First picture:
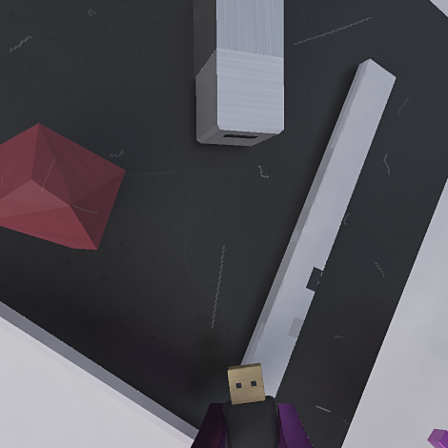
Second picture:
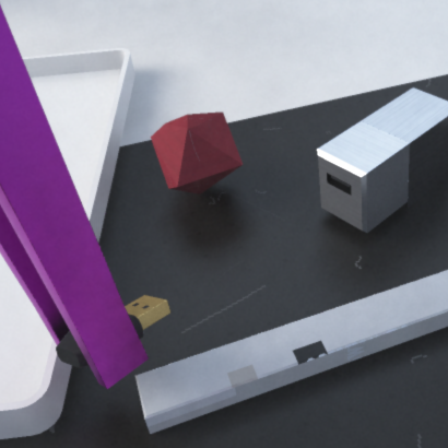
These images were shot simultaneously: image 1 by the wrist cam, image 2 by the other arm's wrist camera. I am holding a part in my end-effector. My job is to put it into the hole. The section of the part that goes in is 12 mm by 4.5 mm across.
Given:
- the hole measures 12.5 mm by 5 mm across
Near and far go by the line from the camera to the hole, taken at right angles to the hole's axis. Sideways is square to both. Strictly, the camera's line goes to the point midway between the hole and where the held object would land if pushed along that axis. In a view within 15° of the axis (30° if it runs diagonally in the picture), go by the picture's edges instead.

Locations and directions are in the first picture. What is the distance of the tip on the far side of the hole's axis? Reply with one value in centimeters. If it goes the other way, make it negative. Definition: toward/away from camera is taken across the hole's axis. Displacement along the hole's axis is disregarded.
-0.23
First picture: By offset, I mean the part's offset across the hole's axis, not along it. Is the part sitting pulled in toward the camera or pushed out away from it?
Pulled in toward the camera, 2.3 mm.
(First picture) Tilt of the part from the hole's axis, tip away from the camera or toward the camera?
away
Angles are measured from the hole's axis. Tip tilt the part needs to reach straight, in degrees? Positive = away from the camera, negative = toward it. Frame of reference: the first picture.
-8°
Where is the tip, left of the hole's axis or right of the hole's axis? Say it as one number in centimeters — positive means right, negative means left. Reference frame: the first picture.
0.08
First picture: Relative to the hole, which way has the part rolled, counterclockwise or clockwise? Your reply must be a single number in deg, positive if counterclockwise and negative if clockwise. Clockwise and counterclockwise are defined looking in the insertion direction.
22
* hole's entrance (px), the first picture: (240, 136)
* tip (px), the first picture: (244, 366)
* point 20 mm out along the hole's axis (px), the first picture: (240, 191)
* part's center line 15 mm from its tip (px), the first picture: (249, 409)
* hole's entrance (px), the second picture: (338, 184)
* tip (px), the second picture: (157, 303)
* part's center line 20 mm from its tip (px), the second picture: (102, 336)
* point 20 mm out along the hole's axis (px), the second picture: (301, 210)
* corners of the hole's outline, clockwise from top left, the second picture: (326, 172), (351, 185), (351, 195), (327, 182)
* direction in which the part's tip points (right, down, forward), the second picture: [0.64, -0.35, 0.69]
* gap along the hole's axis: 8.25 cm
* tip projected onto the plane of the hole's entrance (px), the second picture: (338, 178)
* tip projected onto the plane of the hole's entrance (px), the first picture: (242, 135)
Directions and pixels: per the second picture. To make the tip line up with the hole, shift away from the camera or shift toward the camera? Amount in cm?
away, 0.18 cm
